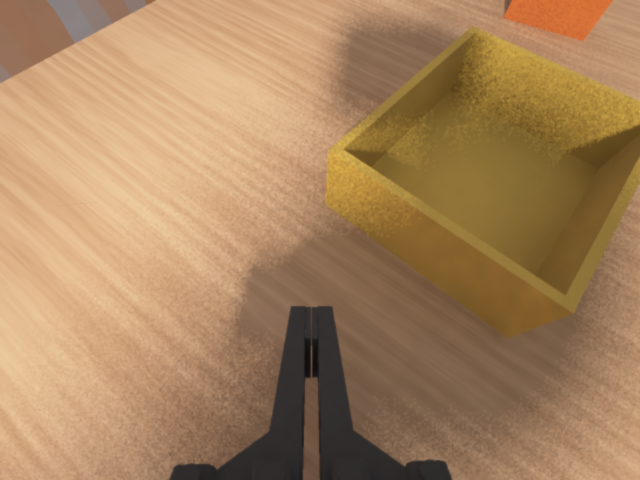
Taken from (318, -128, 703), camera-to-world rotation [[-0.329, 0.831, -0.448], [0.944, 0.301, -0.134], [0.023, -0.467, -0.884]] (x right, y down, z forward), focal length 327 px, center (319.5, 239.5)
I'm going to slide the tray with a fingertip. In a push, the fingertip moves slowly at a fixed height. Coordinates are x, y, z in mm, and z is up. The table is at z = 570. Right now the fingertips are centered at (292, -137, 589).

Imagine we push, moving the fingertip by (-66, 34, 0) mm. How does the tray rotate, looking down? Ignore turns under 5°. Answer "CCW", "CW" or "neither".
neither

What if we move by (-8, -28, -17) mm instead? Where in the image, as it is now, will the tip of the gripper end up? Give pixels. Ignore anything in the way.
(254, 293)
